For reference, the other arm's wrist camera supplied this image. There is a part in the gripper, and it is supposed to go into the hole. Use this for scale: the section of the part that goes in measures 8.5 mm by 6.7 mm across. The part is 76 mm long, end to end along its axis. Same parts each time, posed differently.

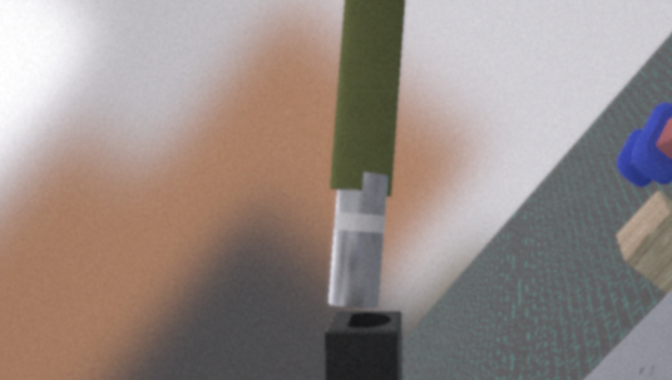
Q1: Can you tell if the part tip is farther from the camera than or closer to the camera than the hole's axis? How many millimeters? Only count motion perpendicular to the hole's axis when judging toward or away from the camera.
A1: 1.8 mm closer

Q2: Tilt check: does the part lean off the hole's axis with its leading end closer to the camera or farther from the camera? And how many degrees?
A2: 12° closer
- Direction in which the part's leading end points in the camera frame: [-0.07, 0.99, -0.08]
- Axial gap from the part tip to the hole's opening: 3.1 mm

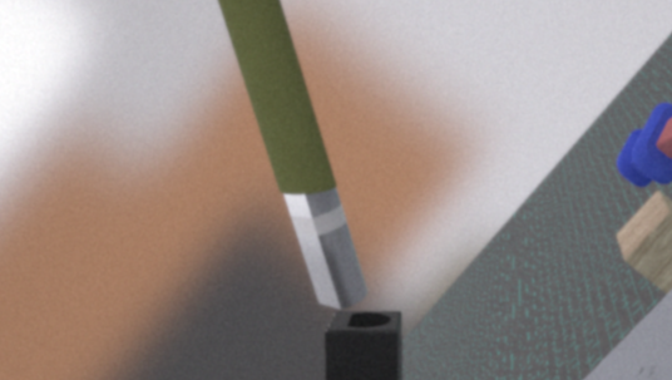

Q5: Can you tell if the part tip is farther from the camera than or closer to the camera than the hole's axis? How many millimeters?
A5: 8.0 mm closer

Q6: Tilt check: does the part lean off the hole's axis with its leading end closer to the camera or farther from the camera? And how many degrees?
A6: 4° farther
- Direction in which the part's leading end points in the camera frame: [0.26, 0.94, 0.22]
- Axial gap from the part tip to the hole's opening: 5.7 mm

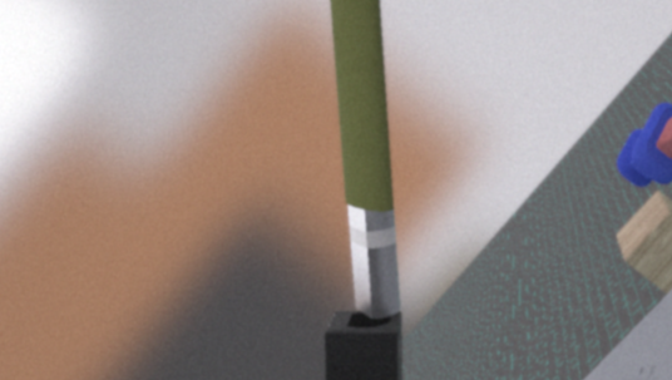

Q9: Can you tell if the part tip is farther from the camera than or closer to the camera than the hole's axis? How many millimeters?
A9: 4.1 mm farther

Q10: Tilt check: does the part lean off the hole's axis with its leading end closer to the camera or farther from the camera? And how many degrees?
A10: 2° farther
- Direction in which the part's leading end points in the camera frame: [0.05, 0.98, 0.17]
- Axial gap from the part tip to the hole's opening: 0.3 mm

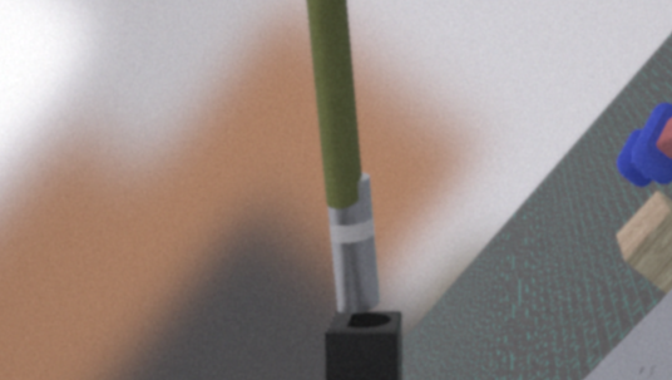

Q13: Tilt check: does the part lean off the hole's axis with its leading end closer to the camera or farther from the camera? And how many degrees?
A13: 7° farther
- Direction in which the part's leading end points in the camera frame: [0.06, 0.96, 0.26]
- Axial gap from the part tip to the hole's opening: 2.8 mm

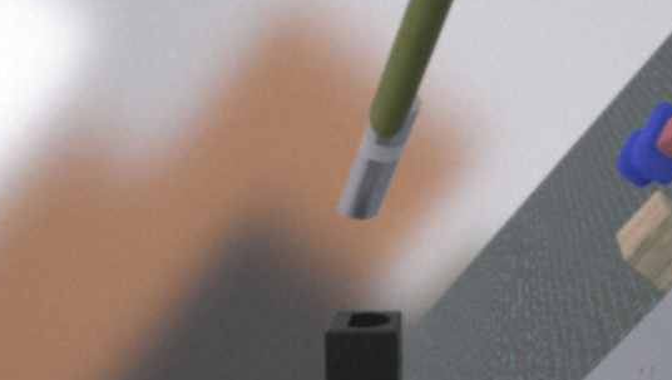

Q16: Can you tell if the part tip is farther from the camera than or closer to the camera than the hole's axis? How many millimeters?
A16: 0.2 mm farther

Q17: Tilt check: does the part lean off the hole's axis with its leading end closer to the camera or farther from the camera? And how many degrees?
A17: 31° farther
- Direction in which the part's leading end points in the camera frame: [-0.34, 0.75, 0.56]
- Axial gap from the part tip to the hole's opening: 20.0 mm

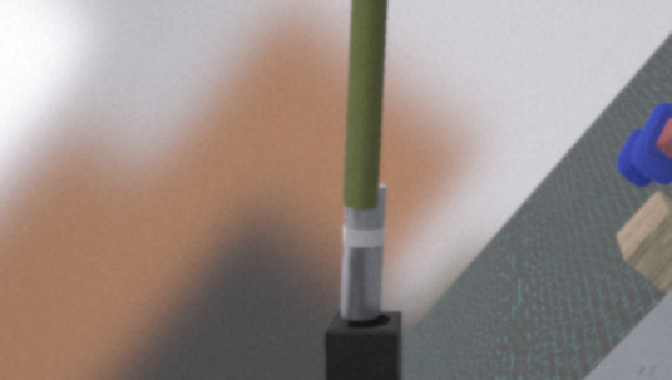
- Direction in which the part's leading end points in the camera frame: [-0.06, 0.99, 0.13]
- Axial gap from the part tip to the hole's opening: 1.2 mm

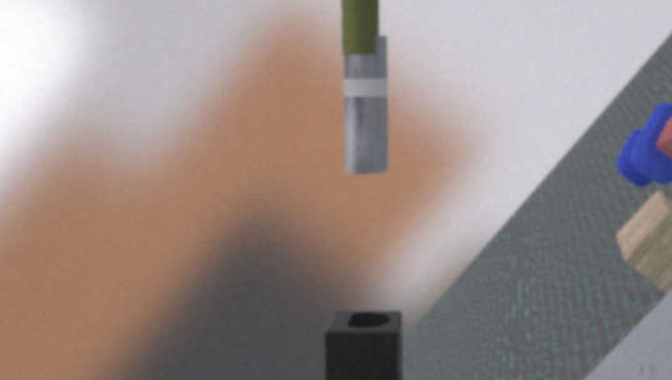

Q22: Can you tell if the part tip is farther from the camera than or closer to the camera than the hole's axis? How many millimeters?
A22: 0.0 mm

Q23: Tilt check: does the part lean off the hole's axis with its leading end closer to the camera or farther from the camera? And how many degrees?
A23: 0°
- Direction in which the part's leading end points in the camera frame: [0.00, 0.99, 0.14]
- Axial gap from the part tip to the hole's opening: 25.4 mm

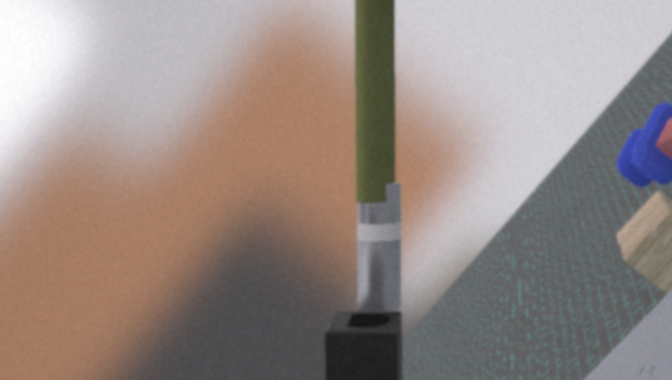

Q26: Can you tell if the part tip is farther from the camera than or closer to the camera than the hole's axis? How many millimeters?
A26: 4.3 mm farther

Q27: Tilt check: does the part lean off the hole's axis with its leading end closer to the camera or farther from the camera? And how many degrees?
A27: 5° closer
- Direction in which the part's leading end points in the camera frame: [0.00, 1.00, 0.05]
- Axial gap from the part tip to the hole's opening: 0.7 mm
